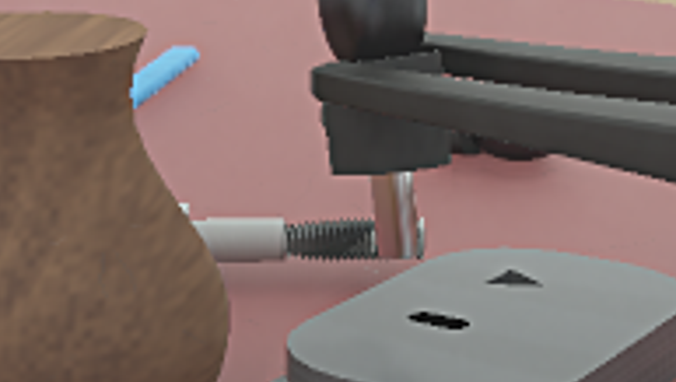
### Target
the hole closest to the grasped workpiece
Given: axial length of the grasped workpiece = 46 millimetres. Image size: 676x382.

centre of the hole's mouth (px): (439,320)
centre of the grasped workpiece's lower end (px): (399,256)
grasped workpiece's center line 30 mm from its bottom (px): (377,49)
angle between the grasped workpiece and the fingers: 104°
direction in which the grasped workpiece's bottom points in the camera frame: [0.13, 0.98, 0.14]
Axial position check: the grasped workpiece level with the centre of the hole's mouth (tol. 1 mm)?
no
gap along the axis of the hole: 9.8 mm
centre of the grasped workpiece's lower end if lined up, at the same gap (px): (441,256)
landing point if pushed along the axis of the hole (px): (398,319)
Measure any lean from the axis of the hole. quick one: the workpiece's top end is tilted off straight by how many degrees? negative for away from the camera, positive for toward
-10°
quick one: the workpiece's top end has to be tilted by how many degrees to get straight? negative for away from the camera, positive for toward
+10°
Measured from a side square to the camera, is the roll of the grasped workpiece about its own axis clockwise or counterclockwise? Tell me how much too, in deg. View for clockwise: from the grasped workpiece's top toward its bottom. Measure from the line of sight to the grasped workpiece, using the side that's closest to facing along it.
Unclear from this view: somewhere between 11° counterclockwise and 40° counterclockwise. I'd look again from closer, or from another side.
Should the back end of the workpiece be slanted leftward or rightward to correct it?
It should be slanted rightward.
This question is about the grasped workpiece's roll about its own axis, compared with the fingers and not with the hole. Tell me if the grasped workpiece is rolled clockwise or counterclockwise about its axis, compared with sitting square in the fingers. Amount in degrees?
Unclear from this view: probably between 31° clockwise and 2° clockwise. I'd look again from closer, or from another side.
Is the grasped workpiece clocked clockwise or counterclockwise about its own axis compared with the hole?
clockwise
